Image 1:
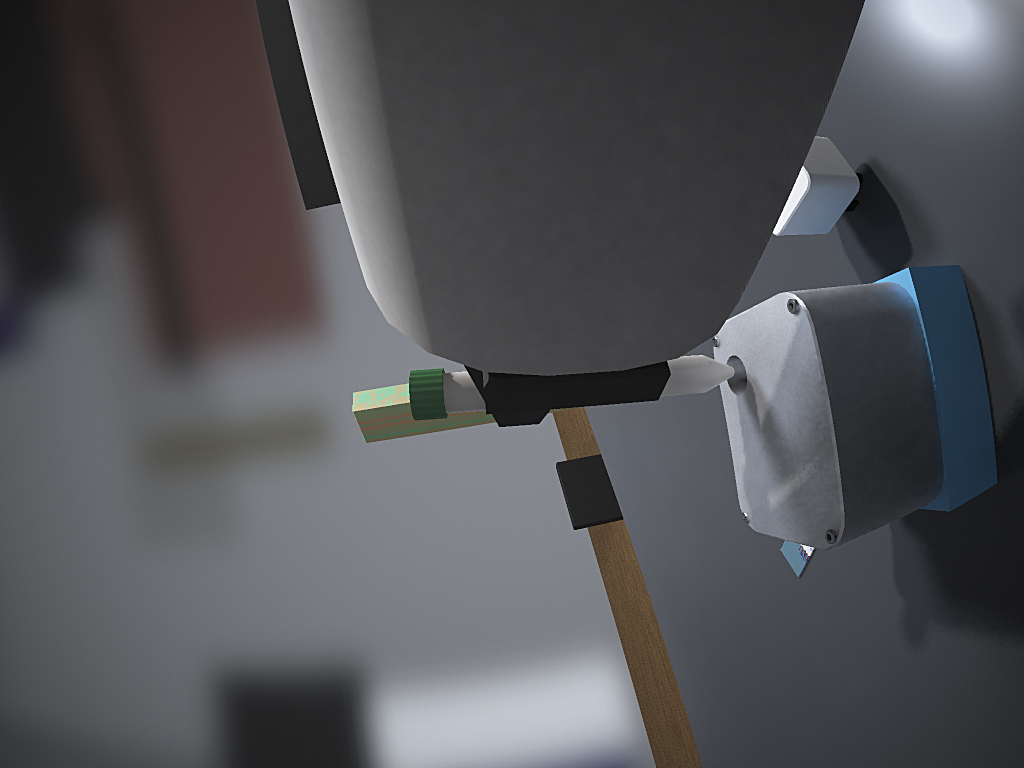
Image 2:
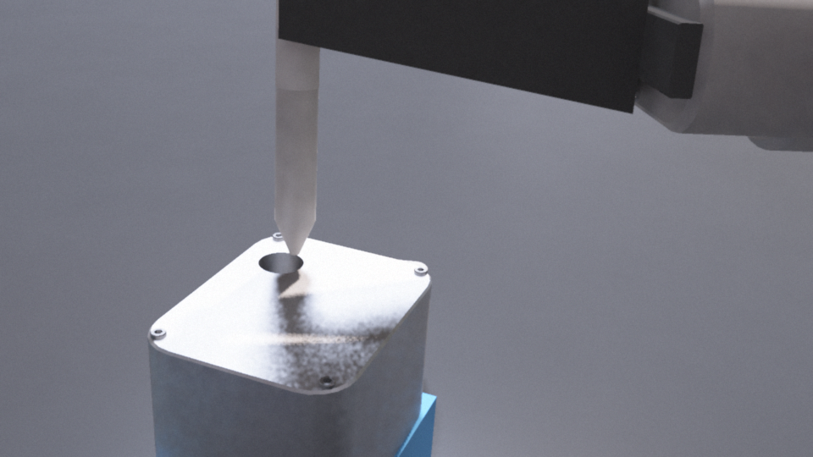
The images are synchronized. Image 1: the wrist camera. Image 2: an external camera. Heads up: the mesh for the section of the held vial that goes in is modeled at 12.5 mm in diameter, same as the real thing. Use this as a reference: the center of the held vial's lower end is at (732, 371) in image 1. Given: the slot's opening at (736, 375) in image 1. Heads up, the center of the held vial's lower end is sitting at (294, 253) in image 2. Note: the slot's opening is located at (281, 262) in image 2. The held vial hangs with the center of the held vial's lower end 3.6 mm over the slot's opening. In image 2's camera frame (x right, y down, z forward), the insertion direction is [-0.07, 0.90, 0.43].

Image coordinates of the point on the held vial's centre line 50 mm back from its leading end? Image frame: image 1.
(590, 382)
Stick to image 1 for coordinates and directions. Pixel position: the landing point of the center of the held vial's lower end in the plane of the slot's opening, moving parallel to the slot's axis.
(740, 370)
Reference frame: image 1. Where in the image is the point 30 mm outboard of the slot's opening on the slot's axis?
(659, 389)
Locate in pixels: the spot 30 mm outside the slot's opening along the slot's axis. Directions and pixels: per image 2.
(281, 173)
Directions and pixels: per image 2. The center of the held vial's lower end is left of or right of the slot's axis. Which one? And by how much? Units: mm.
right, 4 mm
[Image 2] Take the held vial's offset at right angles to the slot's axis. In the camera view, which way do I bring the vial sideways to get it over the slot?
To the left
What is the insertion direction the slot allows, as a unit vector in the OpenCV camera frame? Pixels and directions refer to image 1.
[0.98, -0.16, 0.10]
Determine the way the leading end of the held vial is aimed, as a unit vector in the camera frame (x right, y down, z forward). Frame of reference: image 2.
[-0.06, 0.94, 0.34]
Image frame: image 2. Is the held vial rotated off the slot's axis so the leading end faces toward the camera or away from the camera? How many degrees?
toward, 6°
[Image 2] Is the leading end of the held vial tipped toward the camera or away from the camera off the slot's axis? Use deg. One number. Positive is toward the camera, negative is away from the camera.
6
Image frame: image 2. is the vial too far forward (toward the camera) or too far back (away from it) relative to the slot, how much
too far forward, 1 mm
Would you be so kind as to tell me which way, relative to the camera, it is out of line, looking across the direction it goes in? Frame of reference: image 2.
Toward the camera
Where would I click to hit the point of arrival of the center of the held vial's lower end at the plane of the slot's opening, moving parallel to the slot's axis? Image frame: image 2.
(294, 263)
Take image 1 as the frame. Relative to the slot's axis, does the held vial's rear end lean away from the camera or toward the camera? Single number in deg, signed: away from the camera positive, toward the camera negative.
3
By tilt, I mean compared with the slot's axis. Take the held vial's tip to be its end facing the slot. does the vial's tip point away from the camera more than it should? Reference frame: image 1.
no
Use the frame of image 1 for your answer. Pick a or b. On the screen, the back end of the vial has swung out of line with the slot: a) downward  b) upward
b
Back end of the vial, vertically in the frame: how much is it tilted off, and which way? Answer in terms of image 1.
5°, up
